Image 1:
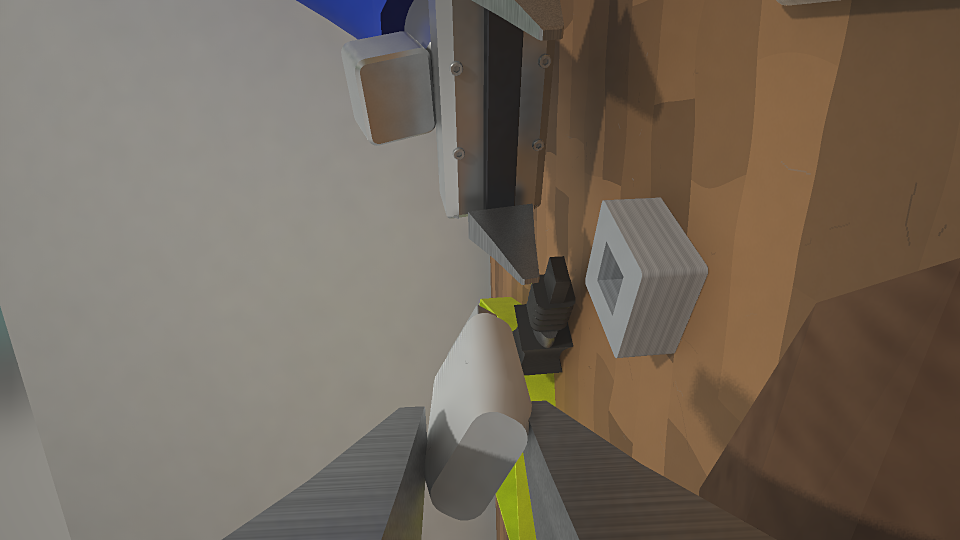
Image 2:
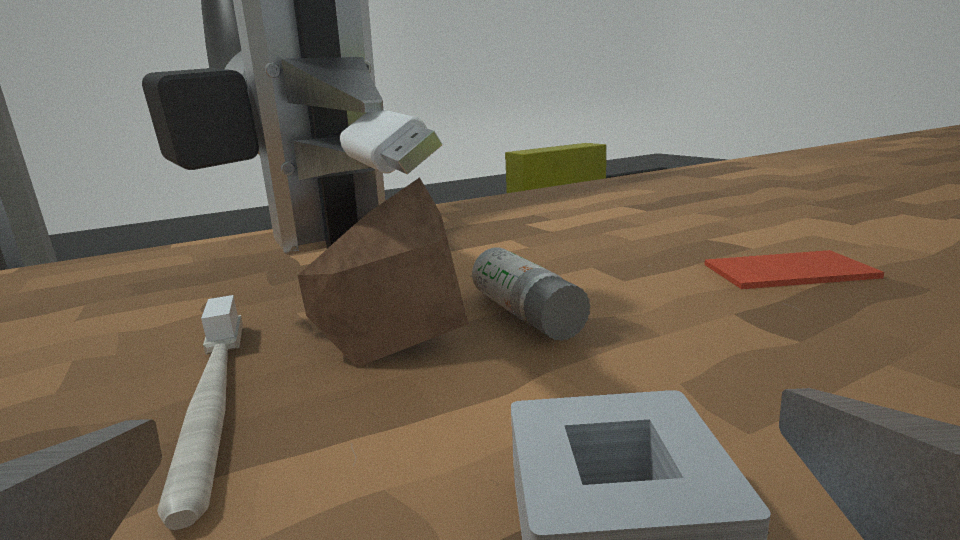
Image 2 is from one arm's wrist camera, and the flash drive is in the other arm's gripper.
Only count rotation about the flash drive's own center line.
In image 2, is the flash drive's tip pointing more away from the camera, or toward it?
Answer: toward
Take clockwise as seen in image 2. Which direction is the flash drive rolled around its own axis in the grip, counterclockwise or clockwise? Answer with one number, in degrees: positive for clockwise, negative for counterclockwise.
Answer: -31.9
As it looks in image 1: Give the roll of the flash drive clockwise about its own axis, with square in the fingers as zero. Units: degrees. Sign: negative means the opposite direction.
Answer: 31.9
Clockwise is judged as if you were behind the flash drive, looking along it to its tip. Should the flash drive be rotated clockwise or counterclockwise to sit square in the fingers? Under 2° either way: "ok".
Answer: counterclockwise
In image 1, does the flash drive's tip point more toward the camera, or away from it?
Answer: away
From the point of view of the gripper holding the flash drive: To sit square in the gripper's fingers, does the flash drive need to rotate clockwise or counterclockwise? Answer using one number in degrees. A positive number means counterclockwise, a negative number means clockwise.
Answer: 31.9
